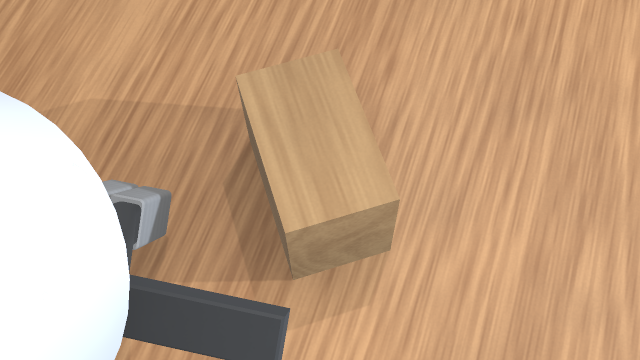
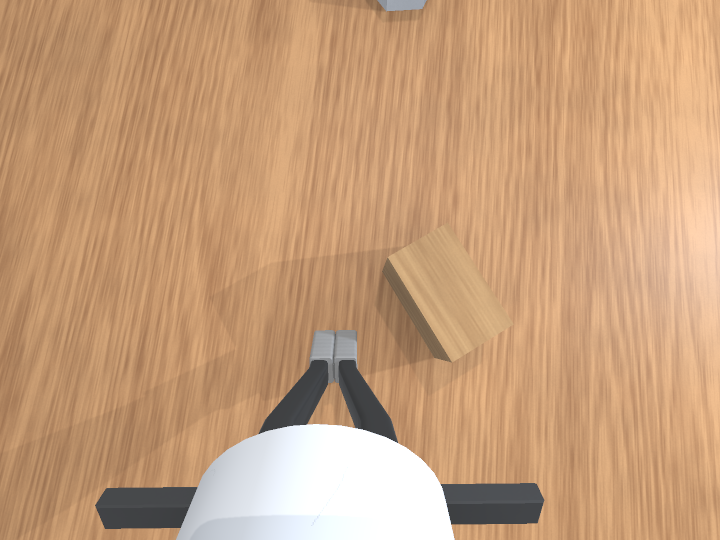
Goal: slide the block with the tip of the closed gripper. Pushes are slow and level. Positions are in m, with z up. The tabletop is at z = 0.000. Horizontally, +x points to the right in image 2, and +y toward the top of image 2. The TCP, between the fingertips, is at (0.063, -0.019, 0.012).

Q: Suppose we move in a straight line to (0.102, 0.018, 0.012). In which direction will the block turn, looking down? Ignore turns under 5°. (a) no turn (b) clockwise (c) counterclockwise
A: b

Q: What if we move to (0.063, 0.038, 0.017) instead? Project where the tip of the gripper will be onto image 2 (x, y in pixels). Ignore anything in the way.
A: (336, 226)

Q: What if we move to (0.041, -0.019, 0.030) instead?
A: (284, 342)

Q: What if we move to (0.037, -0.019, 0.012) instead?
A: (281, 342)

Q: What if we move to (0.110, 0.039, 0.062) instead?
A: (452, 189)

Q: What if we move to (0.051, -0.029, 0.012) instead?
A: (309, 363)
